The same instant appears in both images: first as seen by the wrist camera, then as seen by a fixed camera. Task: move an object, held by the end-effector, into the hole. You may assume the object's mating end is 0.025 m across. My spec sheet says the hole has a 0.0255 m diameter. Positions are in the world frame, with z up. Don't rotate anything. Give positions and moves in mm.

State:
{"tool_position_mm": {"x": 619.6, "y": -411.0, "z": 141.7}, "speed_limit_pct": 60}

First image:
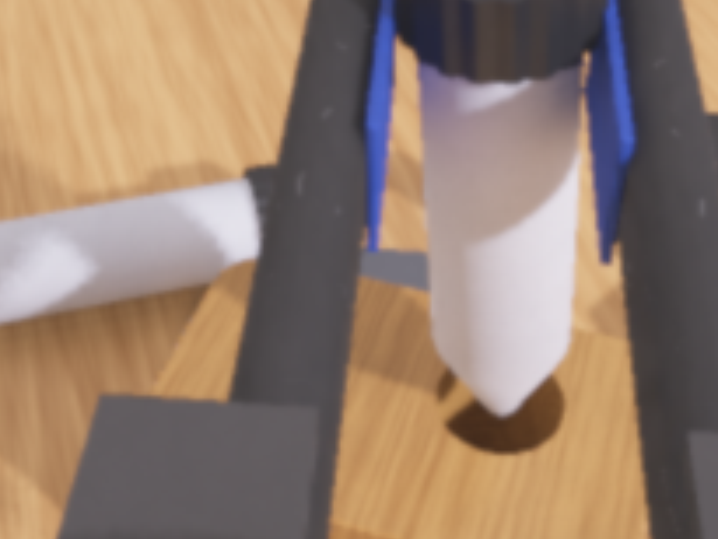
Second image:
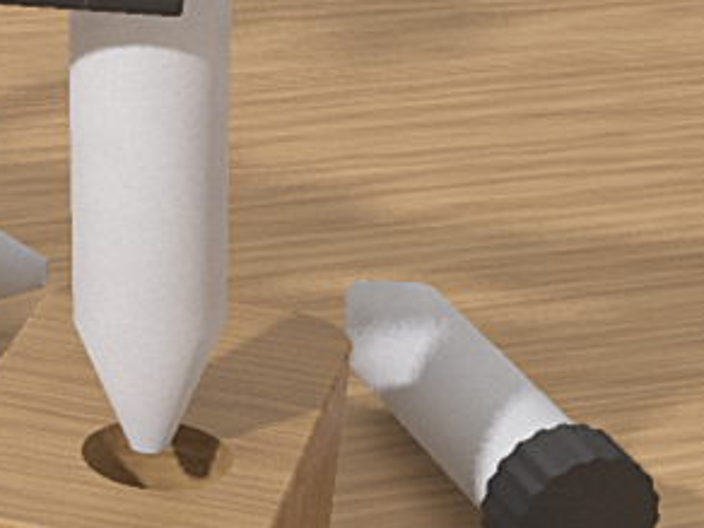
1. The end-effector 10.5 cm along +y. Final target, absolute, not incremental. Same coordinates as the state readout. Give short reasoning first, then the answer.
Now at {"x": 619.6, "y": -411.0, "z": 141.7}
Move by {"x": 0.0, "y": 105.0, "z": 0.0}
x: 619.6 + 0.0 = 619.6
y: -411.0 + 105.0 = -306.0
z: 141.7 + 0.0 = 141.7
Answer: {"x": 619.6, "y": -306.0, "z": 141.7}

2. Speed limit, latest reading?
60%

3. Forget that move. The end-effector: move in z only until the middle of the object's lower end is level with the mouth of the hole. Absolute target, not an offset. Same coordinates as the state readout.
{"x": 619.6, "y": -411.0, "z": 140.1}
